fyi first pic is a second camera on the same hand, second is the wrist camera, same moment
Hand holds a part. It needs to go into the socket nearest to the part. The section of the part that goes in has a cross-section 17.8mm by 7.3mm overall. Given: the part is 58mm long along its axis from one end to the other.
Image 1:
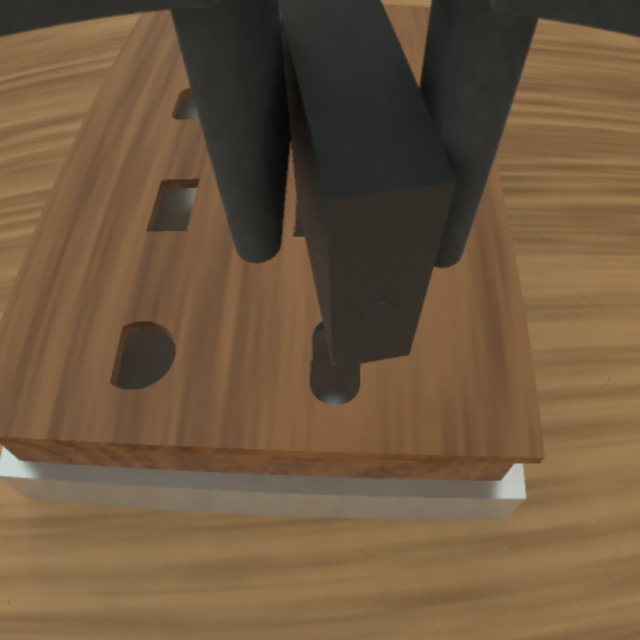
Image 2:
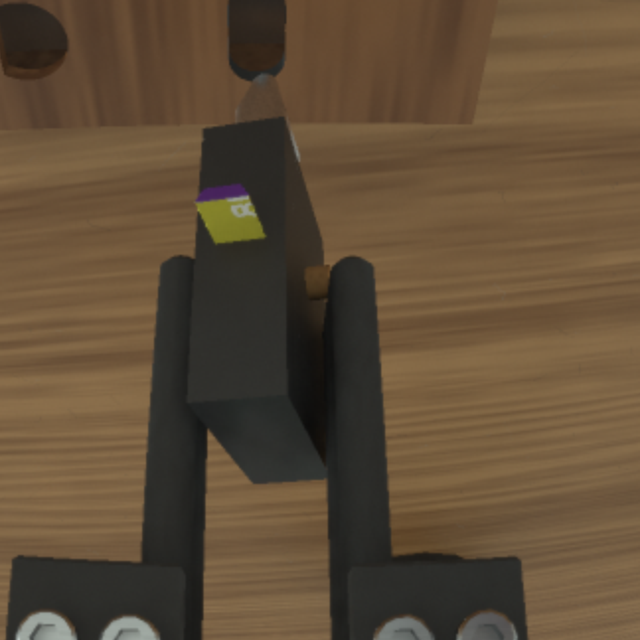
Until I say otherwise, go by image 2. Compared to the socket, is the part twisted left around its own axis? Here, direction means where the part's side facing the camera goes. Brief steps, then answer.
Across its tip, its midline runs from (257, 95) to (280, 91)
Matched to the socket, that would run from (257, 93) to (280, 93)
So it's rolled about 13° left
=> Yes
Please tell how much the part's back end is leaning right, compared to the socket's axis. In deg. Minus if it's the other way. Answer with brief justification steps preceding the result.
Tip at (269, 93)
50 mm back along its center line: (267, 389)
If it were straight, that would be at (277, 357)
The difference has a component of 9.8 px left
At about 8.3 px/mm, that's 9.8 / 8.3 = 1.2 mm
Its back end leans asin(1.2 / 50) = 1° that way, so its tip points right
=> -1
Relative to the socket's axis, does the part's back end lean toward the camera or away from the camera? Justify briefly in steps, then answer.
Tip at (269, 93)
50 mm back along its center line: (267, 389)
If it were straight, that would be at (277, 357)
The difference has a component of 35.8 px away from the camera
At about 4.58 px/mm, that's 35.8 / 4.58 = 7.8 mm
Its back end leans asin(7.8 / 50) = 9° that way, so its tip points toward the camera
=> Away
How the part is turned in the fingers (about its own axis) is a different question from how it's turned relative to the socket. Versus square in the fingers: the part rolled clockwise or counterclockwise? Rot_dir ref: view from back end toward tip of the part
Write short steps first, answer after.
Across its tip, its midline runs from (257, 95) to (280, 91)
Square in the fingers, that would run from (257, 93) to (280, 93)
So it's rolled about 13° counterclockwise
=> Counterclockwise
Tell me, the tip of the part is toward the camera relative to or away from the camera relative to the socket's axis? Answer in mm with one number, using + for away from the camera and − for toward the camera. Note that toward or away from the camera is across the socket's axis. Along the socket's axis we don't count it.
+1.5
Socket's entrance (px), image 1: (335, 359)
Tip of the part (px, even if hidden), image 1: (347, 324)
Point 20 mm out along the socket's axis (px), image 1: (338, 299)
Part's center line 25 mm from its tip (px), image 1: (349, 248)
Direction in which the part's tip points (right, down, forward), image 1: [0.00, 0.29, 0.96]
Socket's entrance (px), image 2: (256, 34)
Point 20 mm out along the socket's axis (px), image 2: (257, 106)
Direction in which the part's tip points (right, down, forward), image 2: [-0.01, -0.85, 0.53]
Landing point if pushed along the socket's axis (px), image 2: (267, 41)
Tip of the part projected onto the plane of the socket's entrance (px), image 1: (345, 366)
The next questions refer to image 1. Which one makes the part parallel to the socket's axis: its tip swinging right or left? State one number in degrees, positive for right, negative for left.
-1
